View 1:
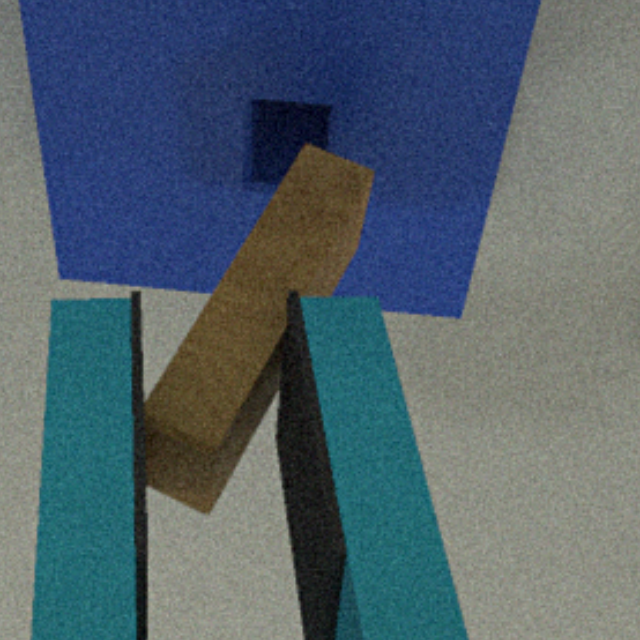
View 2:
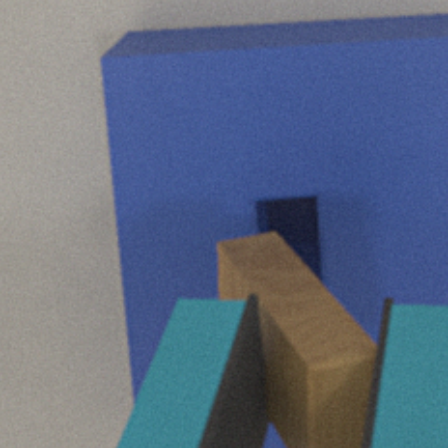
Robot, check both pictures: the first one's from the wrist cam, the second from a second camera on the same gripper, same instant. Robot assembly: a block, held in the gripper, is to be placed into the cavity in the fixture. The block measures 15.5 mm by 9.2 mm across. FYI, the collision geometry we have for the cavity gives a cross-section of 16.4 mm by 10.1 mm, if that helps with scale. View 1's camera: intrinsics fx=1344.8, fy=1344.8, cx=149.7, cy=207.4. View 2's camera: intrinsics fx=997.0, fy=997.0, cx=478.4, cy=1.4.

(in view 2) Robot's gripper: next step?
Tilt the block's tail end 20° left and 4° away from the camera, pivoting on its leading end. Turn it 3° counterclockwise, as seen from its tail end. Shift the block 6.0 mm right and 3.0 mm towards the camera. Then push it straight in.
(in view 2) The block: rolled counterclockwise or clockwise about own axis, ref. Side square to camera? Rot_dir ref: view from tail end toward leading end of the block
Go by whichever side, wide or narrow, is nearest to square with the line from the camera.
clockwise
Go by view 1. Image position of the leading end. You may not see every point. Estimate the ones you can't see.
x=334, y=193
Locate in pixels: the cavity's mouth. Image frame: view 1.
x=288, y=150
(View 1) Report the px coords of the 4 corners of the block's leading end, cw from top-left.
x=312, y=145, x=370, y=168, x=355, y=238, x=301, y=215
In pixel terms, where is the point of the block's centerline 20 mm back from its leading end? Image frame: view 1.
x=267, y=308
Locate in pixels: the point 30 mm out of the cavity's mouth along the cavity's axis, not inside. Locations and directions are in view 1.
x=267, y=338
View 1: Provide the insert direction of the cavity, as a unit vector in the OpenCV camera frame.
[0.15, -0.77, 0.62]
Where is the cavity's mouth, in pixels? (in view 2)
x=289, y=247
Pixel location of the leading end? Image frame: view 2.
x=246, y=282
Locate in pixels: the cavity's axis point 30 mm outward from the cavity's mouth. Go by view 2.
x=280, y=334
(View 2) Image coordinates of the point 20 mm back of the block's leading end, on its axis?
x=285, y=335
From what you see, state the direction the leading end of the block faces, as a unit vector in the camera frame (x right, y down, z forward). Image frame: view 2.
[-0.48, -0.13, 0.87]
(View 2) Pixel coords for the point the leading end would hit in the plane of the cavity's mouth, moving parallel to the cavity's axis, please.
x=250, y=260
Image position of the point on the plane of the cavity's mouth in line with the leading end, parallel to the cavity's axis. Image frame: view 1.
x=338, y=145
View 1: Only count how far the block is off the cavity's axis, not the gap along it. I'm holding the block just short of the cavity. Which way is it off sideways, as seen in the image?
Right.
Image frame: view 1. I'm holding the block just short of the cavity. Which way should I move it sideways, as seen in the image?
Left.
